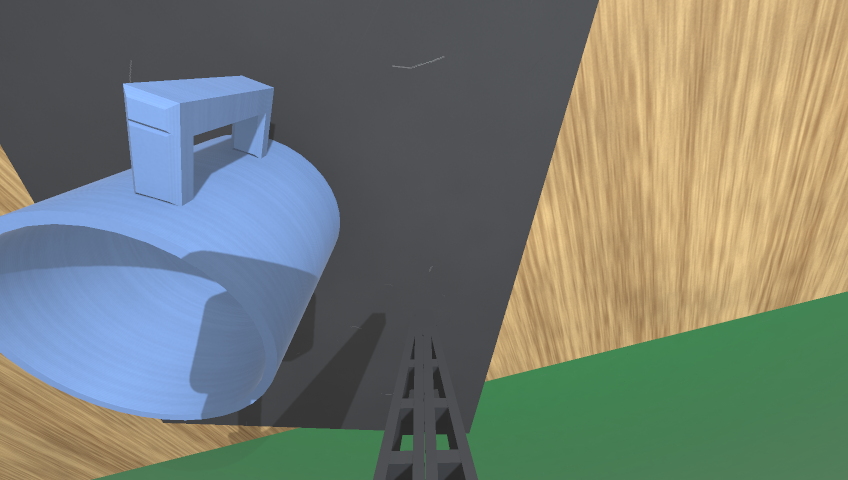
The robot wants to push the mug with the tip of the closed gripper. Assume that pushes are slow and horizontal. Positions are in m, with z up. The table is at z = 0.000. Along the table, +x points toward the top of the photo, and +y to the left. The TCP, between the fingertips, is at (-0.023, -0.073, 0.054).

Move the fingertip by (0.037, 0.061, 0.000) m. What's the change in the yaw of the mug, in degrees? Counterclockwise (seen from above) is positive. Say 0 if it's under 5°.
10

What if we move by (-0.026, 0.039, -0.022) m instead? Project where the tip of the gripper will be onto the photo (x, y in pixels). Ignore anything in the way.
(351, 323)

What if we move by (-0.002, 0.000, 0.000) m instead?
(422, 320)
